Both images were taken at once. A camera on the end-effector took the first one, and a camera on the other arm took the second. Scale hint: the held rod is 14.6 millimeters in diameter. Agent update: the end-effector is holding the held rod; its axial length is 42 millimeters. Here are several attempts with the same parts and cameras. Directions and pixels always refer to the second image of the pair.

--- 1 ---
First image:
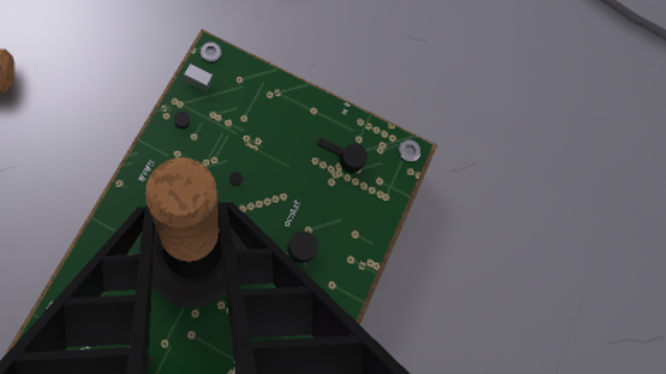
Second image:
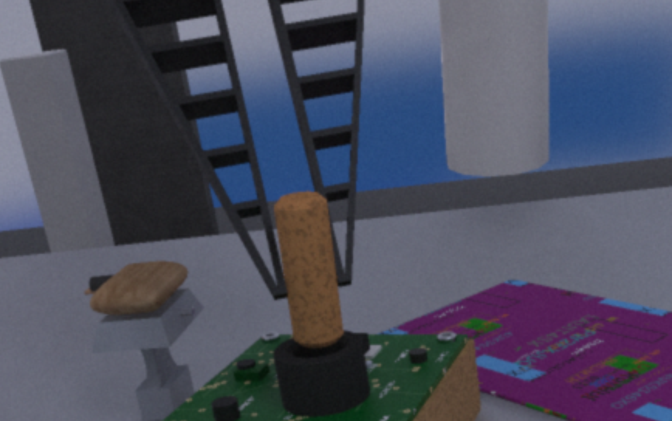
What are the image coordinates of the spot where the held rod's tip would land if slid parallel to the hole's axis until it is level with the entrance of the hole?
[320, 348]

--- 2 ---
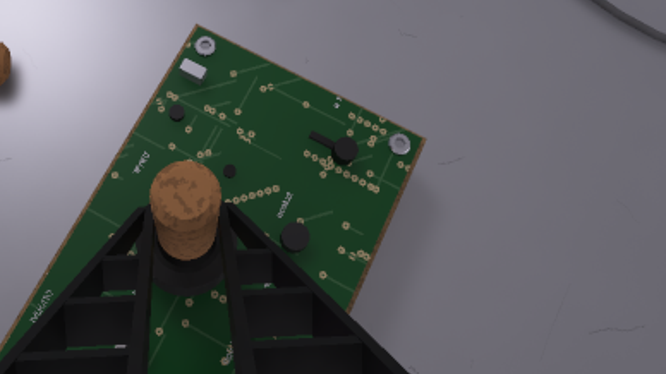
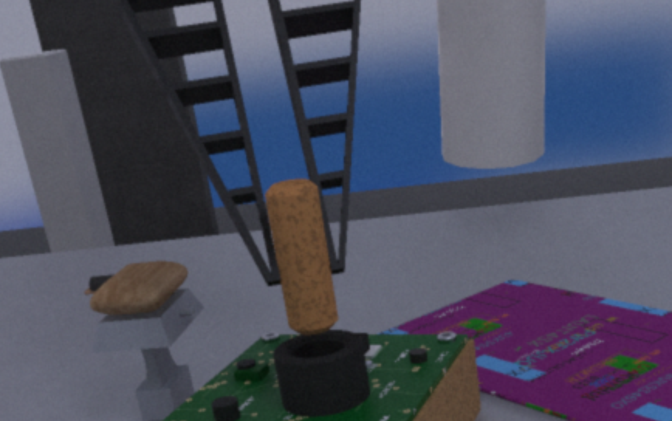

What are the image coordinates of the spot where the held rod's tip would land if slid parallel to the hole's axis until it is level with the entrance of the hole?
[317, 345]
